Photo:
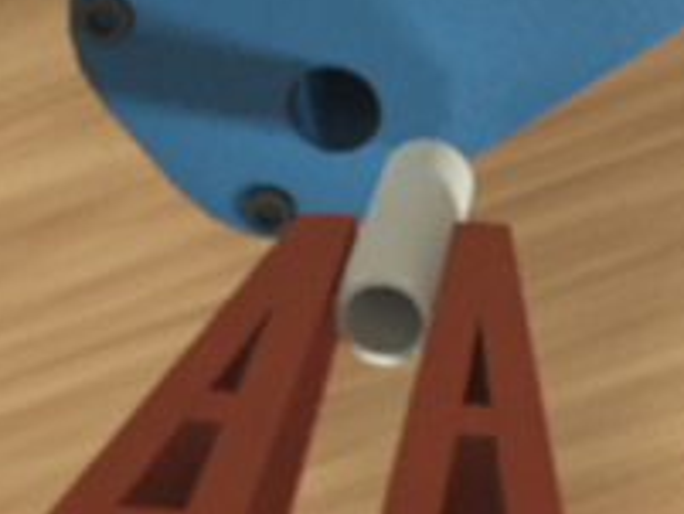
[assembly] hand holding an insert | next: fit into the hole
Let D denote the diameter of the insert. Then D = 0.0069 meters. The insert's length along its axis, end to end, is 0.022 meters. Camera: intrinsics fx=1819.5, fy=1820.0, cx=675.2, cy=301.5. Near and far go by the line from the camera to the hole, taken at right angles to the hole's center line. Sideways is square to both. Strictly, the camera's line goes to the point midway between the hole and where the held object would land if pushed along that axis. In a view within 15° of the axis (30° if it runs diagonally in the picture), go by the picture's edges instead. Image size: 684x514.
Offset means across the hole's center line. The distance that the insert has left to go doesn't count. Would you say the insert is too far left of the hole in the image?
No
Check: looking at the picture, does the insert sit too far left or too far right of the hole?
Too far right
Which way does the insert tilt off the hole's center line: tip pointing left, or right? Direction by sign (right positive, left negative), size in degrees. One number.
1
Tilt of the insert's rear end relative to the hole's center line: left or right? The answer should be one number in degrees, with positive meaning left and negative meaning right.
1
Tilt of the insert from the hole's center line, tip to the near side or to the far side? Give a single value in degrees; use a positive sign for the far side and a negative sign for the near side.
0
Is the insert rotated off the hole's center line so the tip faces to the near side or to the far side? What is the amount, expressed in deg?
0°
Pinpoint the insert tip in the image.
x=427, y=181
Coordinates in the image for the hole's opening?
x=334, y=110
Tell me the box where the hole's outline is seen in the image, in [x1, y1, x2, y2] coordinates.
[285, 65, 382, 153]
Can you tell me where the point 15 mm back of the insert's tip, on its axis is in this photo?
x=398, y=271
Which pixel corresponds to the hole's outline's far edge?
x=321, y=151
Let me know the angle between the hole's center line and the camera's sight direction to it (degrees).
26°
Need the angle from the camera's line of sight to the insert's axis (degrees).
26°
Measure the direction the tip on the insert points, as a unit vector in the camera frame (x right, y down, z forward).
[0.01, -0.48, 0.88]
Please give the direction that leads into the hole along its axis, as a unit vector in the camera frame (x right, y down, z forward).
[-0.01, -0.49, 0.87]
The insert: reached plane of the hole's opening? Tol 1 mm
No
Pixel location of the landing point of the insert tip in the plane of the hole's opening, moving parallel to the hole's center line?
x=441, y=125
